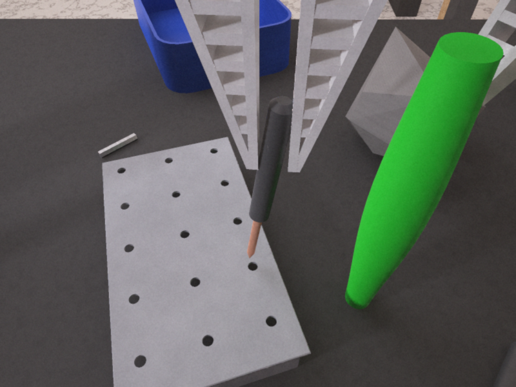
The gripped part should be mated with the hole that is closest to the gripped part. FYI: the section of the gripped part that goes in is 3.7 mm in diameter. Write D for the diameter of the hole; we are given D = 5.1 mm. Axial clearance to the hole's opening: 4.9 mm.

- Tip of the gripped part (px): [249, 257]
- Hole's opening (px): [252, 266]
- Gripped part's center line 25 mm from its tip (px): [255, 229]
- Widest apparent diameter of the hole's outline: 10 px
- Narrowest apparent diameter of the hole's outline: 9 px
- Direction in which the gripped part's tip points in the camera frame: [-0.12, 0.63, 0.77]
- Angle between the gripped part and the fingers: 7.8 degrees
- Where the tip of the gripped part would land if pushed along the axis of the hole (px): [249, 262]
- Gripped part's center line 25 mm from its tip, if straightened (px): [248, 228]
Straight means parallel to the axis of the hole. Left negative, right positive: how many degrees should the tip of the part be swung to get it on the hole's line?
7.6°
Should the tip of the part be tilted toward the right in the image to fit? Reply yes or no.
yes
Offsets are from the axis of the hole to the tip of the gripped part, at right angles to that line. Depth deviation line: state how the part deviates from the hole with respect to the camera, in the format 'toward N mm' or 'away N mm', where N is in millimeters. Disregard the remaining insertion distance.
away 2.0 mm
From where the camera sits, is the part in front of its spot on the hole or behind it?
behind
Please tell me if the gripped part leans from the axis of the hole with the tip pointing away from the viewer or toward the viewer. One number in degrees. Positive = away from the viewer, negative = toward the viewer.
1.3
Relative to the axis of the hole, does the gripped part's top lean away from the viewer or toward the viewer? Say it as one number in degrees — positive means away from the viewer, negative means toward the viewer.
-1.3
